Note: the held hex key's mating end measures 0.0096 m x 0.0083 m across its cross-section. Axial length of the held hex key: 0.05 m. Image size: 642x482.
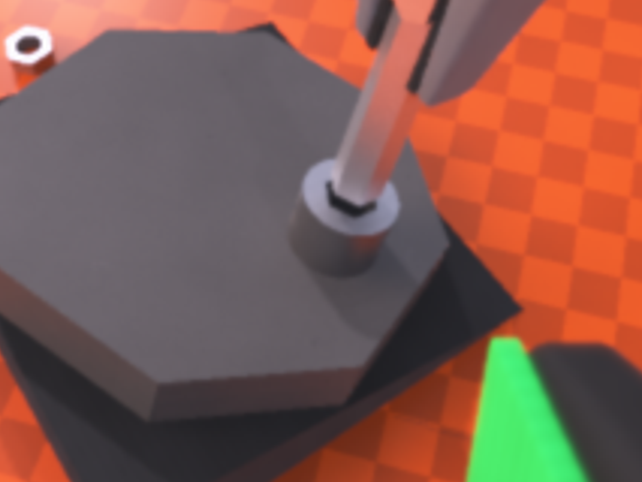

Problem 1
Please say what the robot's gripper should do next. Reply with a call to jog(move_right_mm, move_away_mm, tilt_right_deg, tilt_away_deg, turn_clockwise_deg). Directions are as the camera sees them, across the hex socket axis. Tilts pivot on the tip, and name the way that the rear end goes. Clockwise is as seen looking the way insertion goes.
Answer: jog(0.0, 0.0, 0, 0, 0)

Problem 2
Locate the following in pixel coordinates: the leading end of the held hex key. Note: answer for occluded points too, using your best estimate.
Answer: (355, 186)

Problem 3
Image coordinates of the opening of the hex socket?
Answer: (351, 195)

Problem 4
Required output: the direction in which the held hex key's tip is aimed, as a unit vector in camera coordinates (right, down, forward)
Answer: [-0.23, 0.68, 0.69]

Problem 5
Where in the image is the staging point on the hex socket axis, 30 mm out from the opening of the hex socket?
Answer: (401, 73)

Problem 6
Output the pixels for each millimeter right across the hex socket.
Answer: 5.7

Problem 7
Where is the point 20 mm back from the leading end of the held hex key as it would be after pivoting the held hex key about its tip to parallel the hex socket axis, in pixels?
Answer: (387, 106)

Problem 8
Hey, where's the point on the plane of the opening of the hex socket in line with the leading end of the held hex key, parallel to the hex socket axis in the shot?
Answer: (351, 195)
